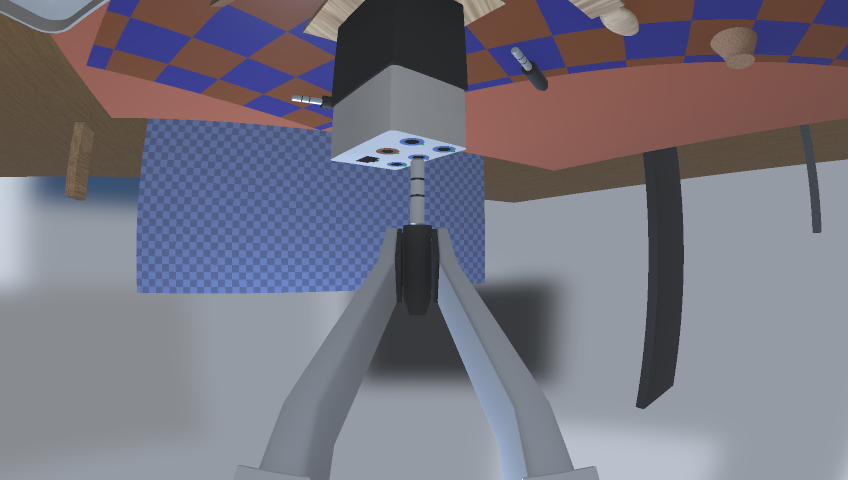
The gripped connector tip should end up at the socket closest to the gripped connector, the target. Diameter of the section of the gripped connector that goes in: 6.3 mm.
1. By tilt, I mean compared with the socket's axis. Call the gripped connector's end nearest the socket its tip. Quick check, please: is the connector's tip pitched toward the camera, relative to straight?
No
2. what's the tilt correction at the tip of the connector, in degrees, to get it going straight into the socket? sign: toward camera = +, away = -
+2°
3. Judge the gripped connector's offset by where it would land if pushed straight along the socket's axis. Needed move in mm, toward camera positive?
-3.5 mm
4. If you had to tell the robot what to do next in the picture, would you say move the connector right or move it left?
I'd say move it left.
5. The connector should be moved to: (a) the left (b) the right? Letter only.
a
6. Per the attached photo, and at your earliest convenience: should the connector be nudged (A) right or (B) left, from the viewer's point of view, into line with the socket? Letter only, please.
B
